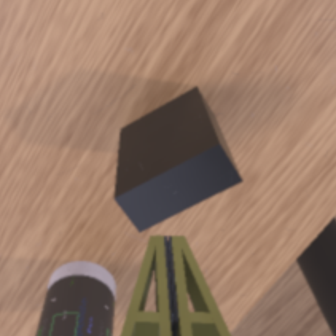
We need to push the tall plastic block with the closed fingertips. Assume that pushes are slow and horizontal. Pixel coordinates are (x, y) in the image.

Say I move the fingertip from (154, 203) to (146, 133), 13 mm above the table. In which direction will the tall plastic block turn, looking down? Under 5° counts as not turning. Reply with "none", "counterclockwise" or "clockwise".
clockwise
